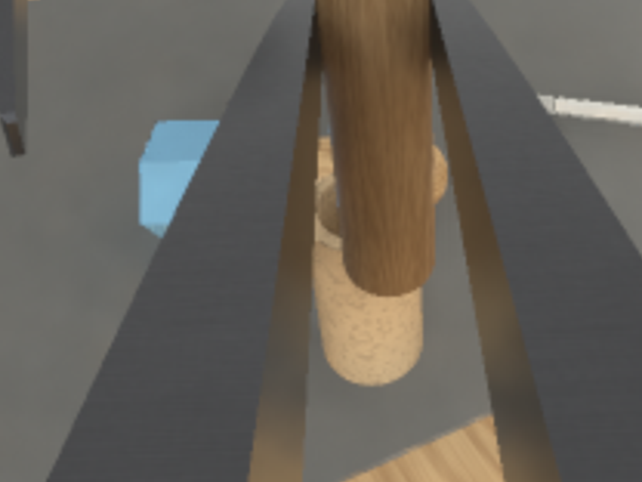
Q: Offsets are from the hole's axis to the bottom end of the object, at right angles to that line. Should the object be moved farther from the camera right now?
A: Yes
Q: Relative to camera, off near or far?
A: Near
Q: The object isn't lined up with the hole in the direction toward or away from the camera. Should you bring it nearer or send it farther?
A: Farther
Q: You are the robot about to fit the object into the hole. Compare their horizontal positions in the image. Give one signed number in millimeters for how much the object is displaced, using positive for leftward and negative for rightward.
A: -6.3 mm
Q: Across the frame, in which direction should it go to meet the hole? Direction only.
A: left
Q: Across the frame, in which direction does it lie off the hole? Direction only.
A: right
